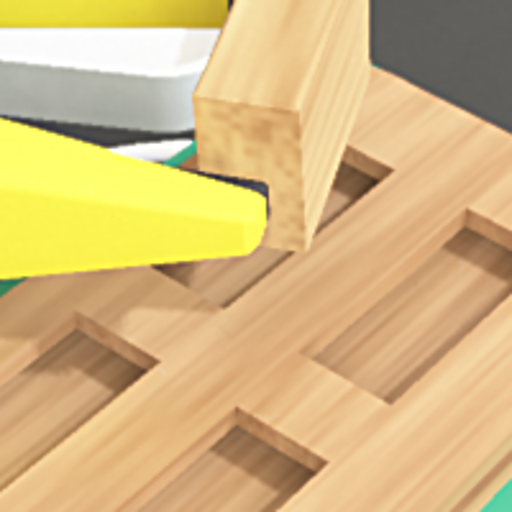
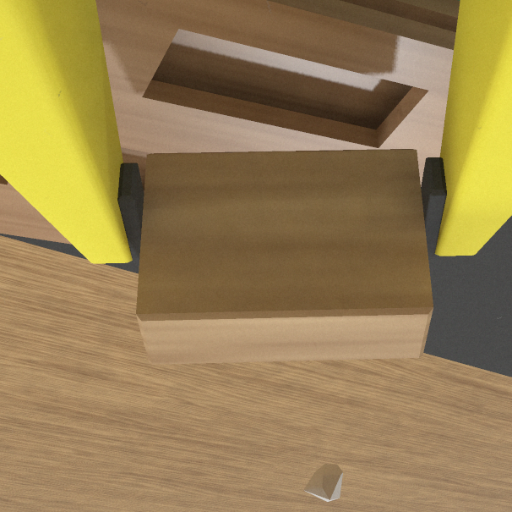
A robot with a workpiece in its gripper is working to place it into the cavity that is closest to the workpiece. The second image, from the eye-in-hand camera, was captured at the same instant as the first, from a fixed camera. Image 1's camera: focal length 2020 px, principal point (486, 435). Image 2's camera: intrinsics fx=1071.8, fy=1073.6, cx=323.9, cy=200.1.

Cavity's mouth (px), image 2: (287, 93)
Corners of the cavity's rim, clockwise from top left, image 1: (138, 259), (313, 126), (395, 170), (224, 309)
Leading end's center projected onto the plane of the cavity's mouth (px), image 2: (277, 108)
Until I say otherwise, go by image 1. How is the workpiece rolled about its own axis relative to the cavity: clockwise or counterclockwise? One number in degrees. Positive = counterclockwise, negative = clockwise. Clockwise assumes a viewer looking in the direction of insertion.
+25
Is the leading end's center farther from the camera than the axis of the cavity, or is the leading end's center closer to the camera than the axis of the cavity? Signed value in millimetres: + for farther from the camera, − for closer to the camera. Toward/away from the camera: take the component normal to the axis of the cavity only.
-2.0
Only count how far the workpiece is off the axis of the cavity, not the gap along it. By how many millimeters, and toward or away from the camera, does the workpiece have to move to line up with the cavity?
2.0 mm away from the camera.
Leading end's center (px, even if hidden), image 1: (291, 158)
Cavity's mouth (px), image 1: (271, 213)
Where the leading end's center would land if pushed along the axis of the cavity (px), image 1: (291, 224)
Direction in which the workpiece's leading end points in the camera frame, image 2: [-0.04, -0.83, 0.56]
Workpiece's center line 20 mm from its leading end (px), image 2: (285, 319)
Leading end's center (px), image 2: (282, 177)
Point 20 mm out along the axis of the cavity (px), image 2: (298, 227)
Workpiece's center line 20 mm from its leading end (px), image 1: (284, 27)
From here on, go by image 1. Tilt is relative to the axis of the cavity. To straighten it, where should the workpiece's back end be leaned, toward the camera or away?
It should be leaned away from the camera.
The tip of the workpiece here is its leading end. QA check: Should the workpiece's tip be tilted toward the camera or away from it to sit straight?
The tip should be tilted 2° toward the camera.
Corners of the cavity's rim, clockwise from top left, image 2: (178, 28), (429, 90), (378, 148), (142, 97)
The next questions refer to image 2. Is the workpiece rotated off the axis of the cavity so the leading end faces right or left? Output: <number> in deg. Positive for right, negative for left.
+3
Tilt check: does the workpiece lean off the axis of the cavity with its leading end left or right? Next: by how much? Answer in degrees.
Right, 3 degrees
